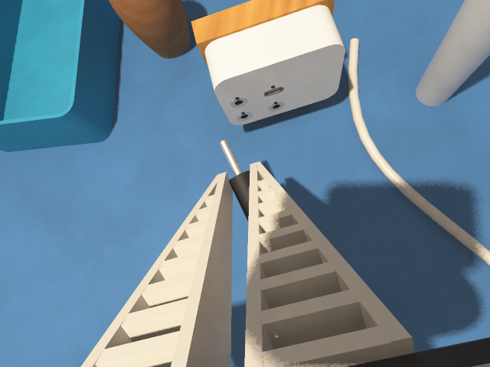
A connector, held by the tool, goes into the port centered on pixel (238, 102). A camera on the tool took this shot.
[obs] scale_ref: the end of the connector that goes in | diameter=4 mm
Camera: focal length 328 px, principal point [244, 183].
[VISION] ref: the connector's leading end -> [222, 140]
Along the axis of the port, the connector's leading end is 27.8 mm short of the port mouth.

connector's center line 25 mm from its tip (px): [246, 189]
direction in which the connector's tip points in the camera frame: [-0.43, -0.90, 0.11]
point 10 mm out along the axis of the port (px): [243, 119]
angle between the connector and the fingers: 59°
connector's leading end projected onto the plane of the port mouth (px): [209, 88]

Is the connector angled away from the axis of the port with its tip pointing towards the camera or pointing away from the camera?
towards

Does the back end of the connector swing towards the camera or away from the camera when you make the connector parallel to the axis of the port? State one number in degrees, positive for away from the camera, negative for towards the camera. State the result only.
-10

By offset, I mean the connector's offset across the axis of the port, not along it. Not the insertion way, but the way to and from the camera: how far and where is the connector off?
19 mm too close to the camera

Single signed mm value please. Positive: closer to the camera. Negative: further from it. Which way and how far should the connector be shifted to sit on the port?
-19

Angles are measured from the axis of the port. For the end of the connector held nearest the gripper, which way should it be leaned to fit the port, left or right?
left

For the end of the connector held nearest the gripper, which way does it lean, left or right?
right
